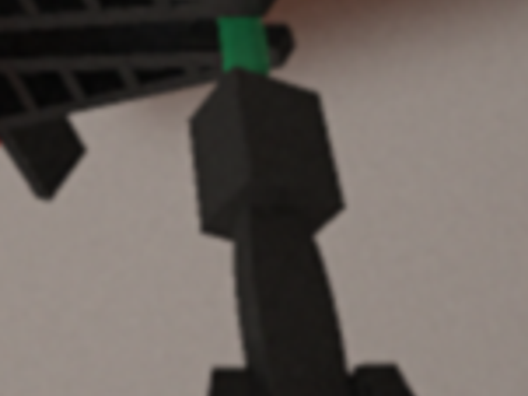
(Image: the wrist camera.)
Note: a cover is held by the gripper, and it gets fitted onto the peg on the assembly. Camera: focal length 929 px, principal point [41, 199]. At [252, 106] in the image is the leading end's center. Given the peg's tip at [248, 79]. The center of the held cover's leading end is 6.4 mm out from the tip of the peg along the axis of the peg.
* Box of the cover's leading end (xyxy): [185, 62, 322, 146]
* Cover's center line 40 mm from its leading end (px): [291, 334]
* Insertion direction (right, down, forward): [0.06, -0.74, 0.67]
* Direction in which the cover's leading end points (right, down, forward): [0.01, -0.80, 0.60]
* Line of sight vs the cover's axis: 48.6 degrees
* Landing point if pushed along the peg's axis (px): [248, 79]
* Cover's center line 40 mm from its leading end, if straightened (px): [282, 319]
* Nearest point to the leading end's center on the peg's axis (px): [252, 106]
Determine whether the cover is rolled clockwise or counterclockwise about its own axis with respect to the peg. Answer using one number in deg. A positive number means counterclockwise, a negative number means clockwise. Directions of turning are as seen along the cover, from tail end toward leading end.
-43.0
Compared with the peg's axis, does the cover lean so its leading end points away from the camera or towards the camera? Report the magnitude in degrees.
Towards, 5.6 degrees
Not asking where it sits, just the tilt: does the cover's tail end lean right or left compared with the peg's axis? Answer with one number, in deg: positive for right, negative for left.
1.2
